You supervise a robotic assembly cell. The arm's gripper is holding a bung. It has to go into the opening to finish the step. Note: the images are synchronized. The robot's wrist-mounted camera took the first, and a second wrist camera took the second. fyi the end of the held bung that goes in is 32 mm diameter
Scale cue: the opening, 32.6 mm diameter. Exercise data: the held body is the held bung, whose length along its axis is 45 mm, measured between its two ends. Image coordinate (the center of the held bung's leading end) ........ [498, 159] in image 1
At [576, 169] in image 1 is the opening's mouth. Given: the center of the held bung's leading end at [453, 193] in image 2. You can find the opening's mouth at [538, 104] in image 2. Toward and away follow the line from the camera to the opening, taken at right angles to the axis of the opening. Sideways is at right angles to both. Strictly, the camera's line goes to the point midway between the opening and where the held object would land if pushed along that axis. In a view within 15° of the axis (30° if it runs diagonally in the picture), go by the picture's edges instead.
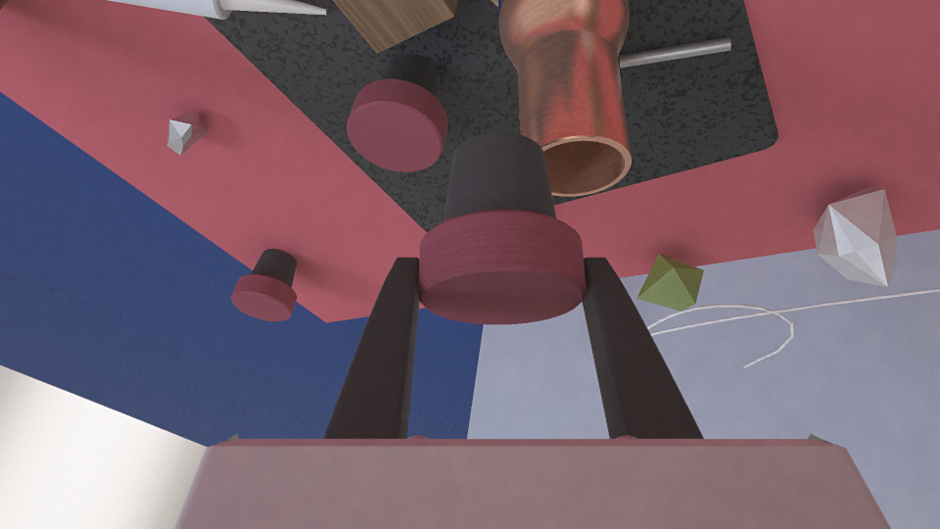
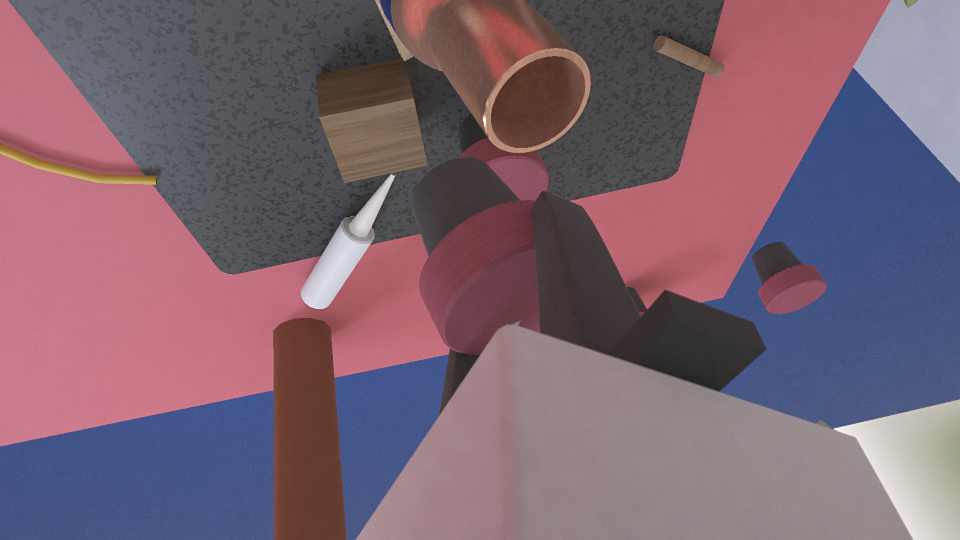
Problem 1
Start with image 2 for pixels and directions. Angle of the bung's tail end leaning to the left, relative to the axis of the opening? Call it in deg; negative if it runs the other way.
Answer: -0.8

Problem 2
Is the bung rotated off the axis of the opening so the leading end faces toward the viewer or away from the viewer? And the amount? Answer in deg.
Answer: 1.1° toward

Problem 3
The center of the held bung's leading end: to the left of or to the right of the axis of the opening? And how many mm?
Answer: 36.6 mm left

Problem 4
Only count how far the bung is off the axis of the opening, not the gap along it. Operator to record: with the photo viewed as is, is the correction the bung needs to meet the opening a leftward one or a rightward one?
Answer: Rightward
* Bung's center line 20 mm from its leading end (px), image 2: [481, 239]
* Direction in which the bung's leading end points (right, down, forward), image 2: [-0.42, -0.72, 0.56]
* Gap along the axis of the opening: 12.3 mm
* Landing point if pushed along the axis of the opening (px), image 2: [439, 168]
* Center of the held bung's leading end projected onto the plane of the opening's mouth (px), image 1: [497, 125]

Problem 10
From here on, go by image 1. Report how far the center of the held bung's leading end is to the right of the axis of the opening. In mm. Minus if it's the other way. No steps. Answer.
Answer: -24.3

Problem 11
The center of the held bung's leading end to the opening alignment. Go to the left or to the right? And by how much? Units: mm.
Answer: 24.3 mm right
